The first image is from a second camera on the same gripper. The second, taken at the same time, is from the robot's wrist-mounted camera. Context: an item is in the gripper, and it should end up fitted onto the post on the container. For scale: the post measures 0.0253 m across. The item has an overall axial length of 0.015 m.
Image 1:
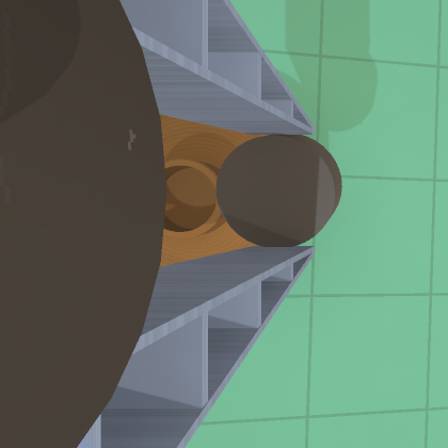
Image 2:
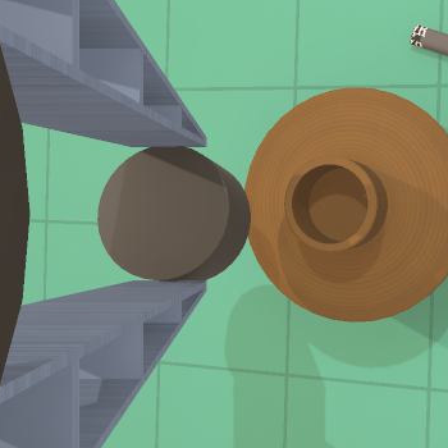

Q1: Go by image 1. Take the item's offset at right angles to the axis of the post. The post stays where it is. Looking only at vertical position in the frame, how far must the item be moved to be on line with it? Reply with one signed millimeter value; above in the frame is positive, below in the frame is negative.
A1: -4 mm
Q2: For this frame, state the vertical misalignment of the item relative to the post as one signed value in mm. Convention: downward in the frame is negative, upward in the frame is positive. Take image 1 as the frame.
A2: +4 mm
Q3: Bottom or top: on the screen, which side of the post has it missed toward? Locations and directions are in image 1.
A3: top
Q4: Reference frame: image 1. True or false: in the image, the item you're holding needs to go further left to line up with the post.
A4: True
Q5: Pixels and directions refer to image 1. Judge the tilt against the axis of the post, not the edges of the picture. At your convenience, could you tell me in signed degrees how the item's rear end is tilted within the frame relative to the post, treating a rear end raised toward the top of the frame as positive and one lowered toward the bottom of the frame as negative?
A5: -10.0°
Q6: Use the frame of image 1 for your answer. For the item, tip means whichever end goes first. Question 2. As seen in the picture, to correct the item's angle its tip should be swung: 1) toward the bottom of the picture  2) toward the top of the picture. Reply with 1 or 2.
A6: 1
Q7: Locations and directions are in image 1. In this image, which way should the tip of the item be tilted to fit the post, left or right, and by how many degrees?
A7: Left, 5.9 degrees
